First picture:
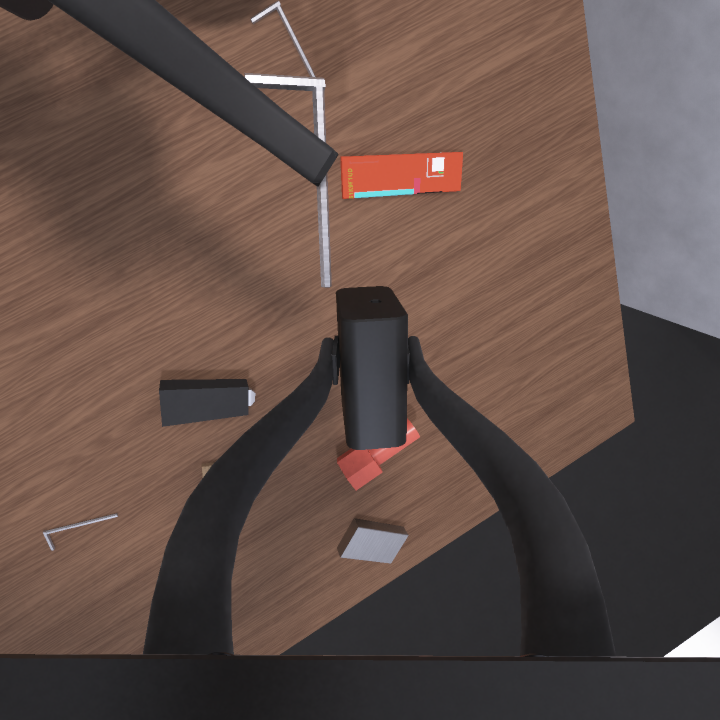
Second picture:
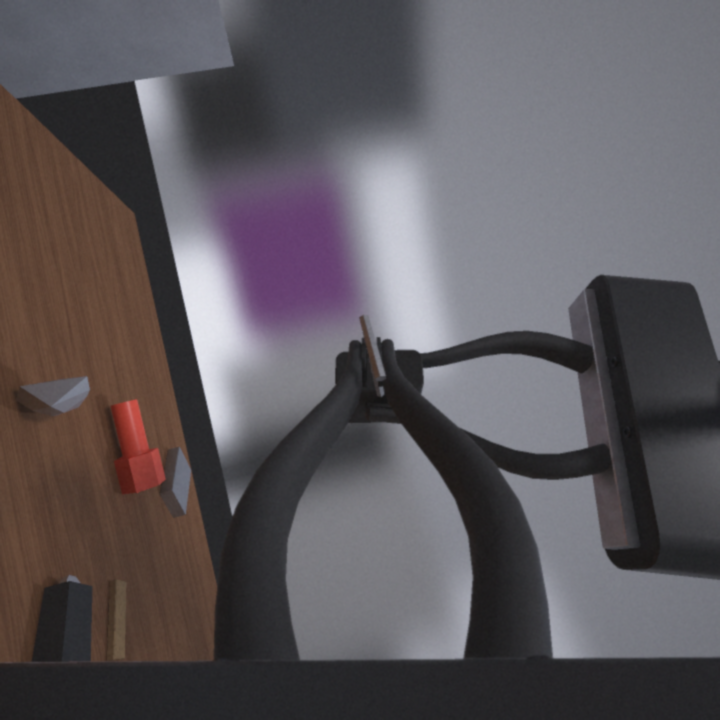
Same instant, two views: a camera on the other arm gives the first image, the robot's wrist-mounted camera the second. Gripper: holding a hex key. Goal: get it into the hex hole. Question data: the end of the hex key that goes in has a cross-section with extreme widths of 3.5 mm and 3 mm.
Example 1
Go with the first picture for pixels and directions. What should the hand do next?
Swing the hex key's rear end 5° toward the camera, pivoting on its tip. Turn it 12° clockwise, as seen from its rear end. Move the hex key 15.8 mm right. Then slide it straight in.
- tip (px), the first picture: (326, 287)
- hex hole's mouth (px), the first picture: (375, 301)
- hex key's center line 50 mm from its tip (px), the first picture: (319, 112)
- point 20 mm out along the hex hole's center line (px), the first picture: (374, 238)
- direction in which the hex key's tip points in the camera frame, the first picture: [0.02, 0.95, 0.31]
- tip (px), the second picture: (380, 393)
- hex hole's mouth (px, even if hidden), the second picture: (380, 365)
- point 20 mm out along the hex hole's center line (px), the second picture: (381, 344)
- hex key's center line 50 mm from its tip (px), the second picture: (367, 333)
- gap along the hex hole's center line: 5.4 mm
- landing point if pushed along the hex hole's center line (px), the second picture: (380, 397)
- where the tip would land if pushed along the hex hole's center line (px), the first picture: (327, 303)
